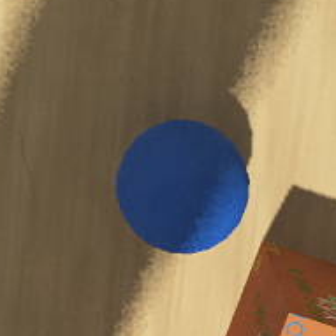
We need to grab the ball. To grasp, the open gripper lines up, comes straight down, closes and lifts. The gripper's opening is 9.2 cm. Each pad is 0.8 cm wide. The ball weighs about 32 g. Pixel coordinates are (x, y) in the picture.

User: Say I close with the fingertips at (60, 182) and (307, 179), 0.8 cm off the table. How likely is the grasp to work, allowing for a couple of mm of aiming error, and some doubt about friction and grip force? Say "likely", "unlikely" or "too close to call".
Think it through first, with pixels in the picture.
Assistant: Way in: clear.
The fingers overlap it by 3.9 cm from their tips.
Width at the pads: 4.6 cm
Once gripped, the pads press on it head-on.
Weight: about 32 g
Center of mass: (182, 186), 0.3 cm horizontally from the middle of where it's gripped
The pads can hold that.
Answer: likely
